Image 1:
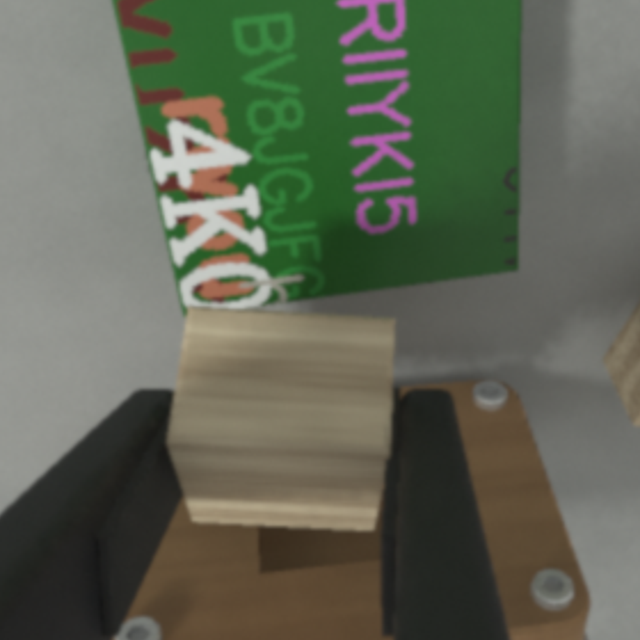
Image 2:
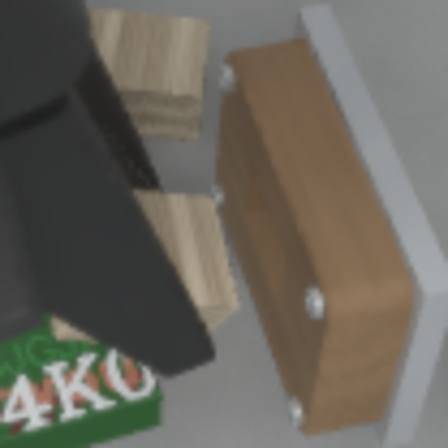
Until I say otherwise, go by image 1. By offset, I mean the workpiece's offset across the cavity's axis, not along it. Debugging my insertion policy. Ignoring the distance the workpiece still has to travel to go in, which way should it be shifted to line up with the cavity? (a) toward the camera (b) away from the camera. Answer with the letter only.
b
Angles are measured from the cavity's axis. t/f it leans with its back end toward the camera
true
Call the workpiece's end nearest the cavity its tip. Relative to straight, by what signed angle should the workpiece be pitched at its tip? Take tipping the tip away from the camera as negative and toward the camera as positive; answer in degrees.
+25°
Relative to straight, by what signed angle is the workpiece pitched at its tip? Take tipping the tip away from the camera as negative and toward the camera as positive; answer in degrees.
-25°
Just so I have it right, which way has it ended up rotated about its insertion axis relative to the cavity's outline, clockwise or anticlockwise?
Clockwise
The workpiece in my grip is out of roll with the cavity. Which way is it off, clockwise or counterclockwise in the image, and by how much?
Clockwise, by 9°.
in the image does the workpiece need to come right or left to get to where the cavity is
right
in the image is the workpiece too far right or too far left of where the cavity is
too far left
